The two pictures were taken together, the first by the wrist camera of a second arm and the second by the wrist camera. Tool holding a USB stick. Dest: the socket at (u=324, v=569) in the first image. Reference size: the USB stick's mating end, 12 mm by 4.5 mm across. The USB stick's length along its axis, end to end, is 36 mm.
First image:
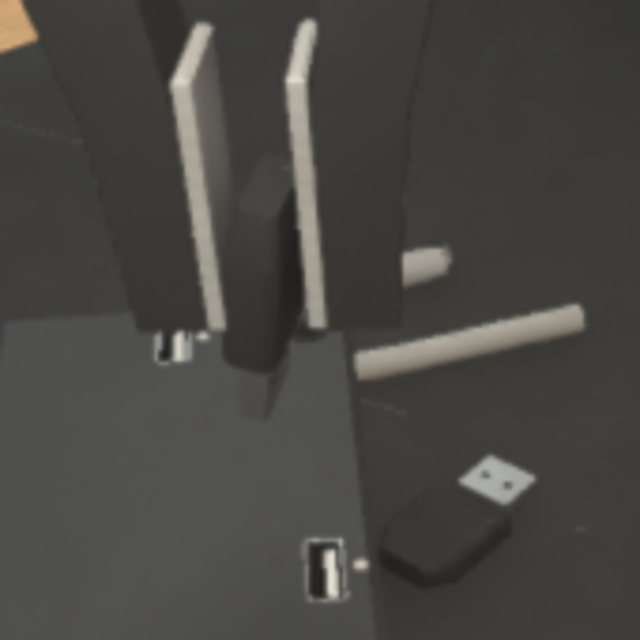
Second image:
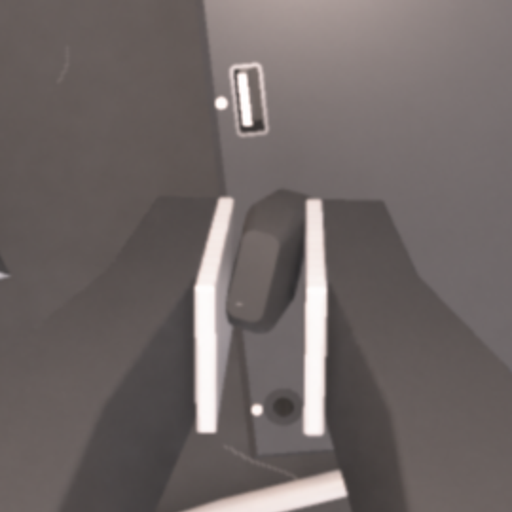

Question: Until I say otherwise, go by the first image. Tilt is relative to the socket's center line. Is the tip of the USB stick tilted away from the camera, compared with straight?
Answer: Yes
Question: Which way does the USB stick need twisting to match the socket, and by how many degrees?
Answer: Counterclockwise, 19°
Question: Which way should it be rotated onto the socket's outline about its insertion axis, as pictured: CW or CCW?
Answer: CCW
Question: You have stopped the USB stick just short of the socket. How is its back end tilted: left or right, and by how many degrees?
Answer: Right, 7°
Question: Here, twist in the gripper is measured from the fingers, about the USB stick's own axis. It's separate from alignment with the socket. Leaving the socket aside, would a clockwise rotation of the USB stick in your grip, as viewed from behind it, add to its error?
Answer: Yes
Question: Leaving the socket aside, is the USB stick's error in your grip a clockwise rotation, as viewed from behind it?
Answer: Yes
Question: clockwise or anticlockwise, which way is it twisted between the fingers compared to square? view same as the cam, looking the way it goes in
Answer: clockwise
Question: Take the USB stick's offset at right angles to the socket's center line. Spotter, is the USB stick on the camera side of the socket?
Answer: No
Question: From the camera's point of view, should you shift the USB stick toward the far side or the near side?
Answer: The near side
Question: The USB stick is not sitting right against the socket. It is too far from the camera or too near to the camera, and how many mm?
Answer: Too far from the camera, by 21.7 mm.
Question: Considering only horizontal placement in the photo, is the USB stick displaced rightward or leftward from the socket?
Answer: It's displaced leftward.
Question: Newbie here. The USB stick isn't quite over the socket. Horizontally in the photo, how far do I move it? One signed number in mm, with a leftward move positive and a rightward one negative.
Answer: -5.7 mm
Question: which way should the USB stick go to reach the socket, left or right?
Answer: right
